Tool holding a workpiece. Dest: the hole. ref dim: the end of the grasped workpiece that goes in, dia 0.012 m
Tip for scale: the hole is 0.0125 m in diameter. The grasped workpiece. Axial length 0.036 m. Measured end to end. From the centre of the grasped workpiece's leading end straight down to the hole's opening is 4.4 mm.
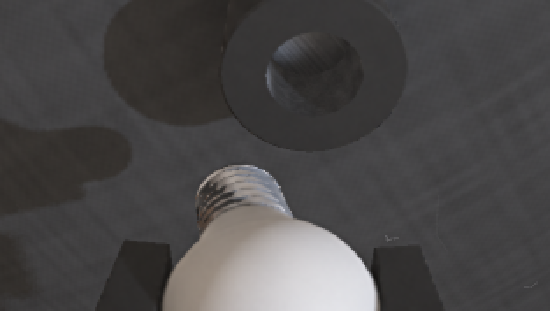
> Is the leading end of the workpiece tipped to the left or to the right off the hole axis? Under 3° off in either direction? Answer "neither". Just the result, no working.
left
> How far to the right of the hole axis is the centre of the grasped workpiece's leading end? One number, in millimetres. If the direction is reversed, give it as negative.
-11
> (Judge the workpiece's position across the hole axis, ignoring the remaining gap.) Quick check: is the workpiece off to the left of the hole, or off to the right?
It's off to the left.
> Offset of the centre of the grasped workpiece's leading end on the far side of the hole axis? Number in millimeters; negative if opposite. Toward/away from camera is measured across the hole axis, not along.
17
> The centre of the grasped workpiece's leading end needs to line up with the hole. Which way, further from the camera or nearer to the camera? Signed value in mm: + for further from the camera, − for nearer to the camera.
-17
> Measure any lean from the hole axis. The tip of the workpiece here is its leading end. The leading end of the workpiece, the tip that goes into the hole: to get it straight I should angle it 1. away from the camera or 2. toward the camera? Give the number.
2
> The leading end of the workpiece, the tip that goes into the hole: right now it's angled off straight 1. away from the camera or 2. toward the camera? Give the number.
1
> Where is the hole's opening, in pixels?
(315, 75)
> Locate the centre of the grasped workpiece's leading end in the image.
(238, 199)
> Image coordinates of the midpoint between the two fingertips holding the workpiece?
(271, 283)
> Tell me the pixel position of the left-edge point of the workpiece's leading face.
(195, 203)
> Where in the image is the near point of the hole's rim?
(315, 32)
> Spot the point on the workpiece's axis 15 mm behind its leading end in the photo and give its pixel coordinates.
(255, 261)
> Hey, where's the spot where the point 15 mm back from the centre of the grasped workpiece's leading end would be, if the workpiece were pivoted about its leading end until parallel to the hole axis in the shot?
(234, 279)
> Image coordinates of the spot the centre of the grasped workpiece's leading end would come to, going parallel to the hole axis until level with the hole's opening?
(239, 180)
